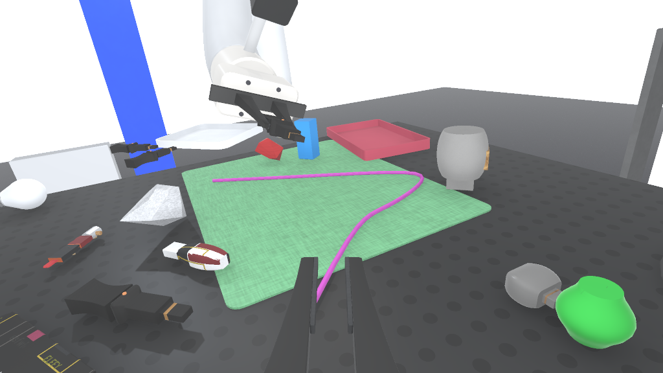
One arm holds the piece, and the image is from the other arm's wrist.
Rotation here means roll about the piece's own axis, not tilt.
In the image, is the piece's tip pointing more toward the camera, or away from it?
toward
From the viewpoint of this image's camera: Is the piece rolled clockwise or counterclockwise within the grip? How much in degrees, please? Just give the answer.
0°
